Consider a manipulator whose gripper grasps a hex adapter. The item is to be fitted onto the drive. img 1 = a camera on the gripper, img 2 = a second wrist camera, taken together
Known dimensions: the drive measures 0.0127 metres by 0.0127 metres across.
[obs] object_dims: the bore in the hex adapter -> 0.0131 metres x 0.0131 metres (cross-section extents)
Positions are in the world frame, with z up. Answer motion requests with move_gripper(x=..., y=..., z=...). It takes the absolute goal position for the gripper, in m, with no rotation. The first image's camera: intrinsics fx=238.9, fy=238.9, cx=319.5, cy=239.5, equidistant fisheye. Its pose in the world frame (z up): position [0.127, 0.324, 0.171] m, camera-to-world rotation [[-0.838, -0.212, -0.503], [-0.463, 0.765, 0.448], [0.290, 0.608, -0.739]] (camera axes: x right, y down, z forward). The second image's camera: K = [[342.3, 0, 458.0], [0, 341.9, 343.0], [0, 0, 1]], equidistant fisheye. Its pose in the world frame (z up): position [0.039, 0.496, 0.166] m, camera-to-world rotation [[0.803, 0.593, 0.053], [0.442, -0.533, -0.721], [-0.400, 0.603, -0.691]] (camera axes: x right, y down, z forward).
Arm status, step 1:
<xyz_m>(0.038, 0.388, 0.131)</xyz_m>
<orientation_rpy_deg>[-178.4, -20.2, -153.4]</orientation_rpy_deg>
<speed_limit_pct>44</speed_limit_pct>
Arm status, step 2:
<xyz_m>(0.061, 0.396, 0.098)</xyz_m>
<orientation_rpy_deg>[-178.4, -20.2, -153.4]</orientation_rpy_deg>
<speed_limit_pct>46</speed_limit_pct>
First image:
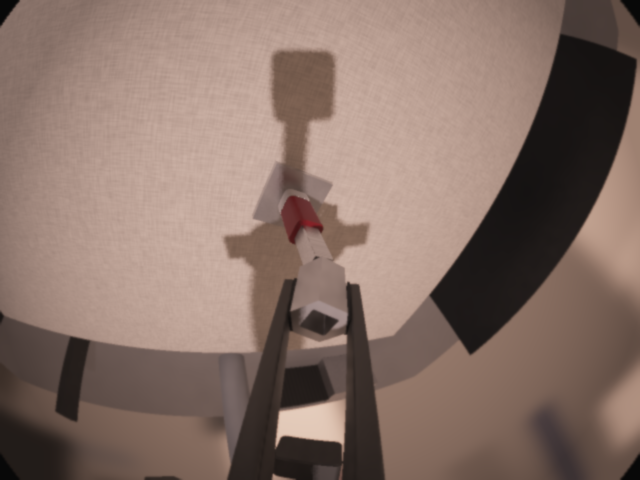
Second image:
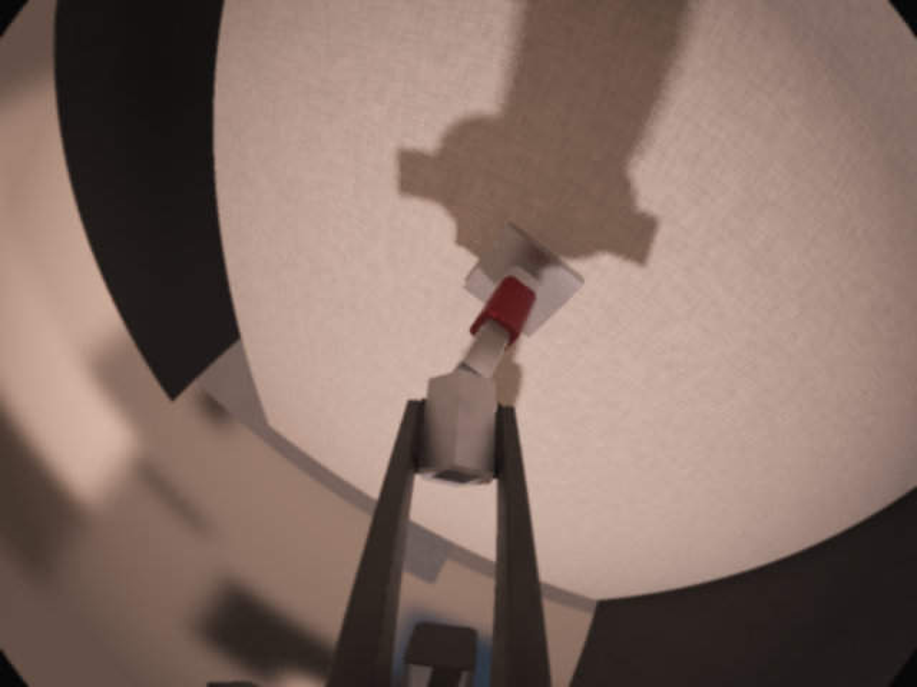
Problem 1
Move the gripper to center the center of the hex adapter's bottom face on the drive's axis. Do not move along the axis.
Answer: move_gripper(x=0.061, y=0.394, z=0.098)
